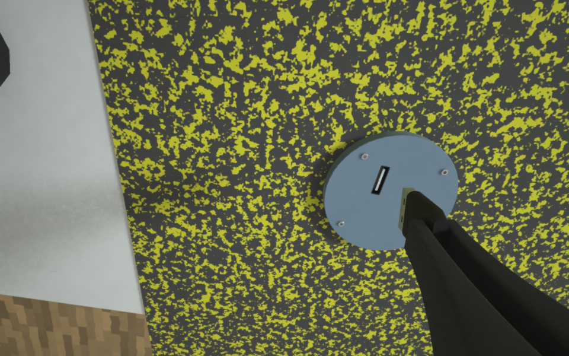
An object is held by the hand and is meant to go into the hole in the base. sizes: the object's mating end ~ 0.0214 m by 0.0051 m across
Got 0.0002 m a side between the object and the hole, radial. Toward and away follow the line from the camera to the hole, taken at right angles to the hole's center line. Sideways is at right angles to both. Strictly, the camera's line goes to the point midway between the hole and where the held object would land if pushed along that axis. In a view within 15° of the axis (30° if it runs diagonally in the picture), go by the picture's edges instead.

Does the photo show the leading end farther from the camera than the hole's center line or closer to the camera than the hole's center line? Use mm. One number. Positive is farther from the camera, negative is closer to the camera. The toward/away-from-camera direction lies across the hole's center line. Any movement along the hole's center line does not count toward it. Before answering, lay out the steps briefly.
Leading end at (405, 207), hole at (380, 180)
Gap along the axis ≈ 63.2 mm
Pushed straight in, it lands at (374, 158)
Its miss has a component of 22.3 px closer to the camera
Scale that way ≈ 1.26 px/mm
Offset = 22.3 / 1.26 = 17.7 mm
Final answer: -17.7
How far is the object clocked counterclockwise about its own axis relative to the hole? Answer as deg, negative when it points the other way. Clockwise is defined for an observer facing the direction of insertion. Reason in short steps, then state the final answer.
Across its leading end, its midline runs from (402, 226) to (407, 187)
Matched to the hole, that would run from (398, 226) to (411, 188)
So it's rolled about 12° counterclockwise
Final answer: 12
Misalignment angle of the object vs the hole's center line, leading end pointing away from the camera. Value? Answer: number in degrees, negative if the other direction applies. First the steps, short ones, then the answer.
Leading end at (405, 207)
30 mm back along its center line: (432, 235)
If it were straight, that would be at (429, 245)
The difference has a component of 6.5 px closer to the camera
At about 1.84 px/mm, that's 6.5 / 1.84 = 3.5 mm
Its tail end leans asin(3.5 / 30) = 7° that way, so its leading end points farther from the camera
Final answer: 7
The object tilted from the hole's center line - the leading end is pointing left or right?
left
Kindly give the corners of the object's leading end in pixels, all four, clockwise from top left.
(402, 187), (412, 187), (407, 226), (397, 226)
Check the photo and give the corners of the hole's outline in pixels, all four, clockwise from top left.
(381, 166), (389, 167), (378, 194), (371, 193)
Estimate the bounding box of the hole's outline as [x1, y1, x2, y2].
[371, 166, 389, 194]
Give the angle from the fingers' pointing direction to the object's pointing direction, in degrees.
9
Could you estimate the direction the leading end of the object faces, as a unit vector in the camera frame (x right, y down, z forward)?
[-0.02, -0.30, 0.95]
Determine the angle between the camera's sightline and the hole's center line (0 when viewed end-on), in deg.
31
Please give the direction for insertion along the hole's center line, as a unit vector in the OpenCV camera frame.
[0.01, -0.45, 0.89]
